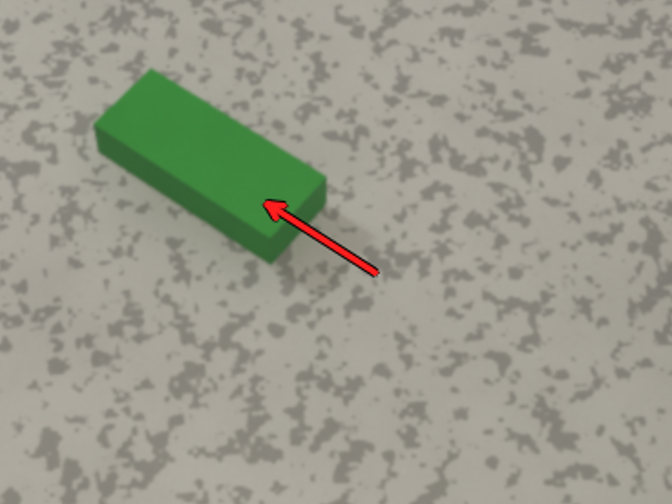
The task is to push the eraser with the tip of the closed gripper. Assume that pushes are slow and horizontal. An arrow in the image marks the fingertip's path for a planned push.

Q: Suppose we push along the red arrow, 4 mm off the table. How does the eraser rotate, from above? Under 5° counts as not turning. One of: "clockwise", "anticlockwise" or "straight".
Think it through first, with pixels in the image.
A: The push goes from (375, 272) to (267, 204).
In the image, it goes mostly left.
The center of mass is at (209, 164).
The push's line passes through the center of mass.
Pushing left, through the center of mass, slides it with almost no turn.
Answer: straight
